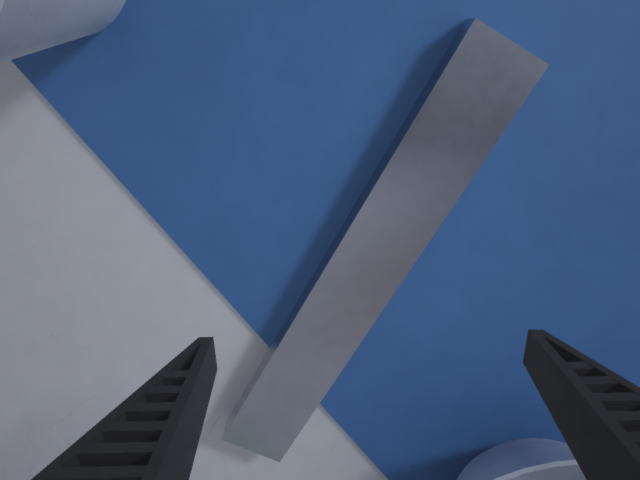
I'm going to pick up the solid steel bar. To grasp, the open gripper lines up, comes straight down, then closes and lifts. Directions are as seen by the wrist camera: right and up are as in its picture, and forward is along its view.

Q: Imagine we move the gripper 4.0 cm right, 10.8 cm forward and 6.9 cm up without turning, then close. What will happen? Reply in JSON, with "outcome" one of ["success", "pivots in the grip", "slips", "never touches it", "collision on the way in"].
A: {"outcome": "pivots in the grip"}

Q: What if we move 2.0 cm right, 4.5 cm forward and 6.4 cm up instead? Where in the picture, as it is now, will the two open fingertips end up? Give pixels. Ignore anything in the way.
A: (309, 116) and (528, 110)

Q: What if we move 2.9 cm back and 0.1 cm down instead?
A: (177, 397) and (599, 388)

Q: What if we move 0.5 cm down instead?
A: (215, 374) and (525, 368)

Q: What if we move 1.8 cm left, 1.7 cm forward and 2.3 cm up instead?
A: (158, 247) and (425, 241)
